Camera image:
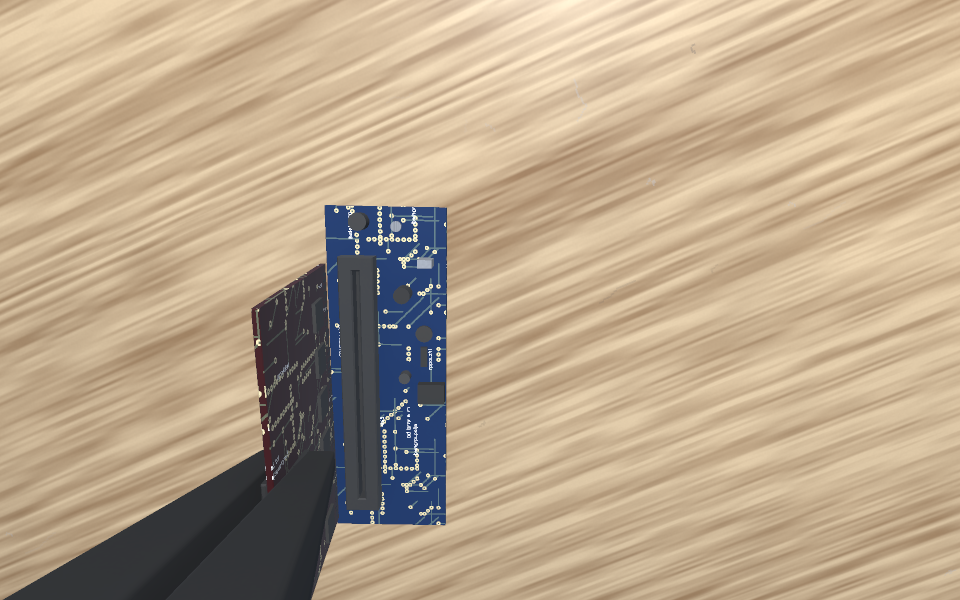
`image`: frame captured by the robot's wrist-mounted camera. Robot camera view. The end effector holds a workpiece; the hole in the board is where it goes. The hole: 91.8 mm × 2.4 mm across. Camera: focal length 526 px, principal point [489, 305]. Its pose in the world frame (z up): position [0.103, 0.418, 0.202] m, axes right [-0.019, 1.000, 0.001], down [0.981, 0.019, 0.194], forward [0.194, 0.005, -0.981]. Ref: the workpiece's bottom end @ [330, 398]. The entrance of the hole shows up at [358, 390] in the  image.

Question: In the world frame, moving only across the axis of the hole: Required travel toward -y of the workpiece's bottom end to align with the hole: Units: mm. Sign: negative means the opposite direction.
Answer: -3.2
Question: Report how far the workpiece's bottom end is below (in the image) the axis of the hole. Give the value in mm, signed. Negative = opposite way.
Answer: -6.6
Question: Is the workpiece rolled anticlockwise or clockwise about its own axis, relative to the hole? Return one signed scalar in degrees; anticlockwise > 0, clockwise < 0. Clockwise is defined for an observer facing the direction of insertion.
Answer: 0
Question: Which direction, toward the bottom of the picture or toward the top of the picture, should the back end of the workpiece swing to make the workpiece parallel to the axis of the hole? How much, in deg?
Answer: Up, 3 degrees
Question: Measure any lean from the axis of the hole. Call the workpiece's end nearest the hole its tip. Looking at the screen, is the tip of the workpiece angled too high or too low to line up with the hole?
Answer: Too high
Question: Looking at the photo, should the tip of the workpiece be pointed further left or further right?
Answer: It should be pointed further right.
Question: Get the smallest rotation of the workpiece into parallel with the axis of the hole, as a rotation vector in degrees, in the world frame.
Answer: [4, -2, 0]
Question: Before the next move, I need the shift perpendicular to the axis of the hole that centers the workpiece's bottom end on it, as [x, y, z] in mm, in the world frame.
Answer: [6.5, 3.2, 0.0]
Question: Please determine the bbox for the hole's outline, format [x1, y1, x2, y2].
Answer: [351, 275, 364, 495]
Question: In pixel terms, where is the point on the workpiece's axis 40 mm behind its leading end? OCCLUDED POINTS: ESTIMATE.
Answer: [295, 460]
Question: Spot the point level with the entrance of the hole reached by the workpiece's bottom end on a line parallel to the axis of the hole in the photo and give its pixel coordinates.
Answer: [349, 373]
